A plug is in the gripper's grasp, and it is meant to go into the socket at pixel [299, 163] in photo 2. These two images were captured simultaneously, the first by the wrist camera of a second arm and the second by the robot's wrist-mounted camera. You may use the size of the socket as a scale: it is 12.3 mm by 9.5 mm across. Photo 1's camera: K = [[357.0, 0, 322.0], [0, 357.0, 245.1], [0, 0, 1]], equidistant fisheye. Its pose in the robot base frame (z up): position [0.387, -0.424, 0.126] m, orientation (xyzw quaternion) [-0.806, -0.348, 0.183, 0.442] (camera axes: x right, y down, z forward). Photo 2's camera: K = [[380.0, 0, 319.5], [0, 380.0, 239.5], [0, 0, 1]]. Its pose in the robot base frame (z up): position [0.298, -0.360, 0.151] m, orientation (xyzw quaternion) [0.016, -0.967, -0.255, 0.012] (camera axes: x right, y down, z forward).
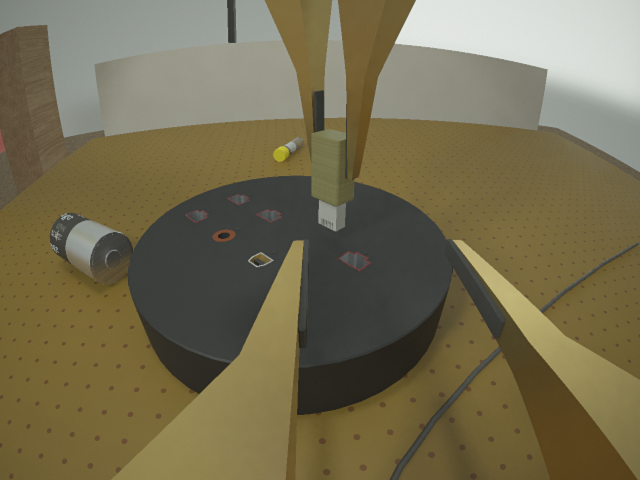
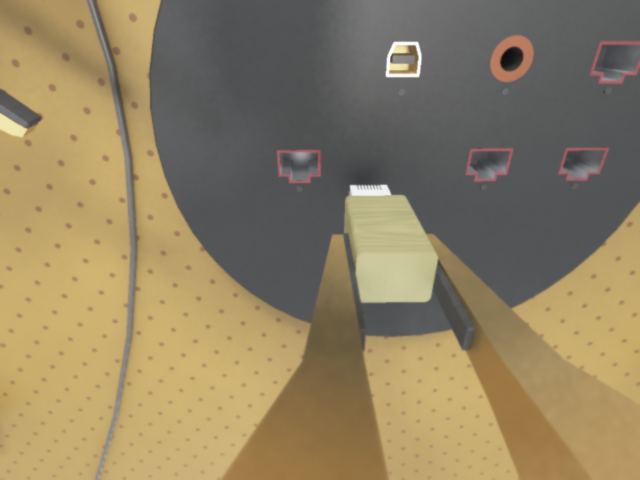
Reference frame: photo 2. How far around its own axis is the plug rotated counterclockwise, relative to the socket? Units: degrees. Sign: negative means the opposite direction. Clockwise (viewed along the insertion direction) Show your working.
Across its tip, its midline runs from (349, 194) to (385, 194)
Matched to the socket, that would run from (349, 194) to (385, 194)
So it's rolled about 0°
So: 0
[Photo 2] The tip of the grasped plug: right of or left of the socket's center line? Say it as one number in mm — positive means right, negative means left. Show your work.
Tip at (367, 194), socket at (299, 163)
Gap along the axis ≈ 6.5 mm
Pushed straight in, it lands at (365, 187)
Its miss has a component of 62.4 px right
Scale that way ≈ 3.05 px/mm
Offset = 62.4 / 3.05 = 20.5 mm
So: 20.5
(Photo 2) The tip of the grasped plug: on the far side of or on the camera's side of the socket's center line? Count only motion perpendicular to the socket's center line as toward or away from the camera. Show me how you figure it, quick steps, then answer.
Photo 2: tip at (367, 194), socket at (299, 163)
Photo 1: tip at (331, 225), socket at (353, 260)
Let g be the gap along the axis, d the offset away from photo 2's camera, and s the offset to the right in photo 2
s ≈ 20.5 mm
In photo 2 it looks 7.2 mm out along the axis: 0.31 g + 0.92 d - 0.25 s = 7.2
In photo 1 it looks 16.7 mm out along the axis: 0.82 g + 0.5 d + 0.28 s = 16.7
Solving: g = 6.5 mm, d = 11.2 mm
So: far side
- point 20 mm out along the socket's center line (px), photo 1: (356, 222)
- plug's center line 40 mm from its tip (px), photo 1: (333, 147)
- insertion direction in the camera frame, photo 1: [-0.01, 0.84, 0.54]
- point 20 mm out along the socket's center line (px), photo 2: (296, 186)
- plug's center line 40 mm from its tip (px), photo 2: (389, 263)
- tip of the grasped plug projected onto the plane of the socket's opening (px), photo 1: (331, 236)
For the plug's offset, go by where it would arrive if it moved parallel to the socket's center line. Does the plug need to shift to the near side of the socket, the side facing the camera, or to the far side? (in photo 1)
near
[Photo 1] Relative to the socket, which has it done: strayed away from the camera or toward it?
away
